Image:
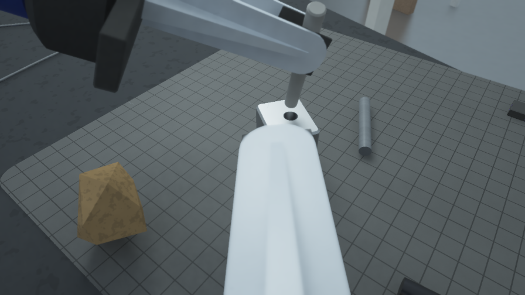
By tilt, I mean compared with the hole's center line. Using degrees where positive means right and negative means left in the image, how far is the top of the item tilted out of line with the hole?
6°

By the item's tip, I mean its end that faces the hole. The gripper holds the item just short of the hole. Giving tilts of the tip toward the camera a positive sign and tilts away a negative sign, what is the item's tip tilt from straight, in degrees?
-23°

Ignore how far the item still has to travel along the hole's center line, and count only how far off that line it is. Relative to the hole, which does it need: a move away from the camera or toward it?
toward
